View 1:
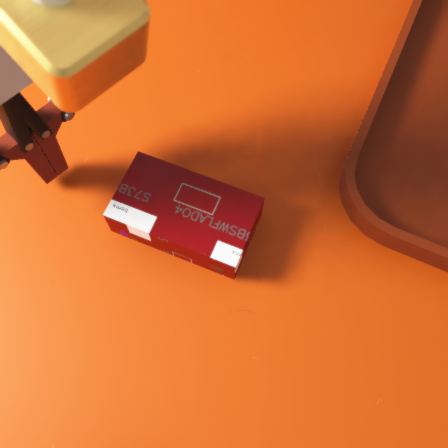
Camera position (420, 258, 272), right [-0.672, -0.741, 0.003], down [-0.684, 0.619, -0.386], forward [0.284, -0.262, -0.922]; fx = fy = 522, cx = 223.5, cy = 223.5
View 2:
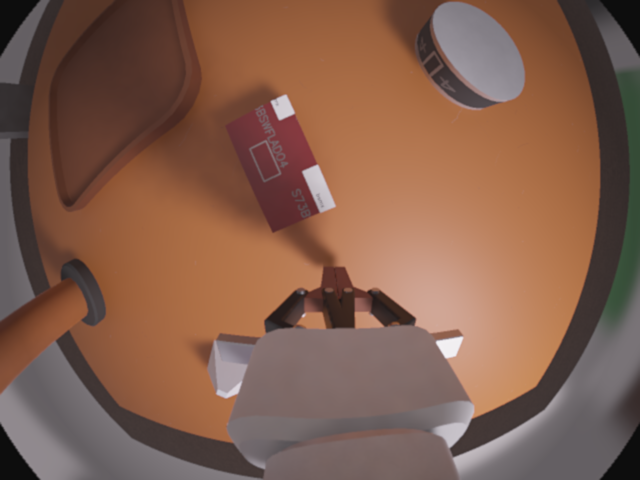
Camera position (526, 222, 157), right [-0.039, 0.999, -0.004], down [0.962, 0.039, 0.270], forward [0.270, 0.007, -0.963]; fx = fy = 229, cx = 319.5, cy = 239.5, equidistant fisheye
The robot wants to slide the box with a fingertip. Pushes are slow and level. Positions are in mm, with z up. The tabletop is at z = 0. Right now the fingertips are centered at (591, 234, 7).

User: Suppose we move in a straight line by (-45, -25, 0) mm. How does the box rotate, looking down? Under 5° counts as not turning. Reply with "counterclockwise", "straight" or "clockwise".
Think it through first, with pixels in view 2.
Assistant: The push goes from (334, 272) to (300, 207).
In view 2, it goes mostly up.
The center of mass is at (281, 163).
The push's line passes through the center of mass.
Pushing up, through the center of mass, slides it with almost no turn.
Answer: straight
